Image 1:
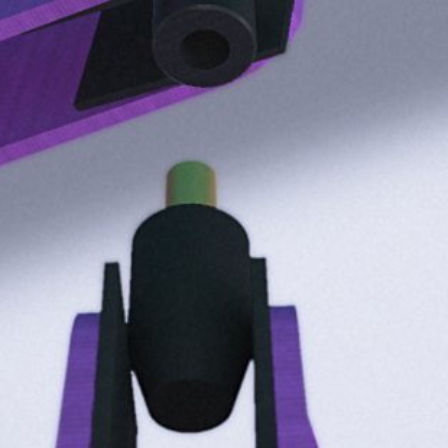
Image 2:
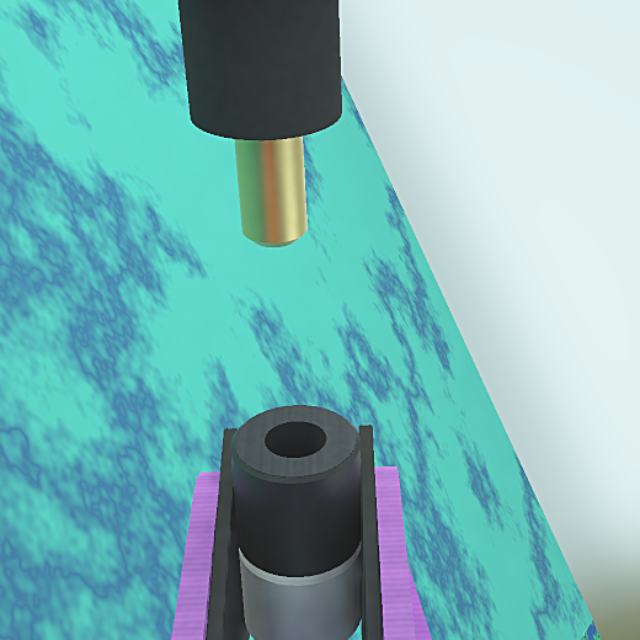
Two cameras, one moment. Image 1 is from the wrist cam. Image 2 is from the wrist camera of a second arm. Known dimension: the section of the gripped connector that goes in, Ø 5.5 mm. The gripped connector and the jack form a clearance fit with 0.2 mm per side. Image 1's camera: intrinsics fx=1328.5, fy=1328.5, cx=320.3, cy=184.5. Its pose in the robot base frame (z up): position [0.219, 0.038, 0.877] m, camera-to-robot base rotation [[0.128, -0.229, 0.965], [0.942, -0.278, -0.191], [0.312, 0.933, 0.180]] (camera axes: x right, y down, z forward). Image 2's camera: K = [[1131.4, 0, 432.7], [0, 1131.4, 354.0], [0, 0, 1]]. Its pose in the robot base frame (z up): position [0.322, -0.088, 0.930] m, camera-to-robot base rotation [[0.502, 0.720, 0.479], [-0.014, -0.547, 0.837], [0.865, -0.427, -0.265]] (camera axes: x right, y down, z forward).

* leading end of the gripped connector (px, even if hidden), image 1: (191, 174)
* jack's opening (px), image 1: (204, 49)
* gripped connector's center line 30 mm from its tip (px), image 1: (190, 395)
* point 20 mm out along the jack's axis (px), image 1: (206, 161)
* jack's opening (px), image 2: (295, 439)
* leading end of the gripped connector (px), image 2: (275, 237)
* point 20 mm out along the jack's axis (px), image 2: (287, 254)
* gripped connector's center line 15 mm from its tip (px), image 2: (263, 63)
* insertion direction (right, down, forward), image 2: [-0.03, 0.85, 0.53]
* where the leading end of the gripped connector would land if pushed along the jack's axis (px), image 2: (286, 448)
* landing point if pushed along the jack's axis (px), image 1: (190, 48)
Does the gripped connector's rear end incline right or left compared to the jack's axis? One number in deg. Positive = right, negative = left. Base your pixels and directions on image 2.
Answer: -1
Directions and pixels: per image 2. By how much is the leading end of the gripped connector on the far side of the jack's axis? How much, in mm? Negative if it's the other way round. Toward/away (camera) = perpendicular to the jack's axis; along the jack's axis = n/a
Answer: -1.4
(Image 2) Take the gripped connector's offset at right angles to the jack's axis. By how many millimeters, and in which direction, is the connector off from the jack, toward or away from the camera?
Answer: 1.4 mm toward the camera
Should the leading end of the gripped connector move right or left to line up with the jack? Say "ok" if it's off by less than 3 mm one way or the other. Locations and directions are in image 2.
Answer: ok
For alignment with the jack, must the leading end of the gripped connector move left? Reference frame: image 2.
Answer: no
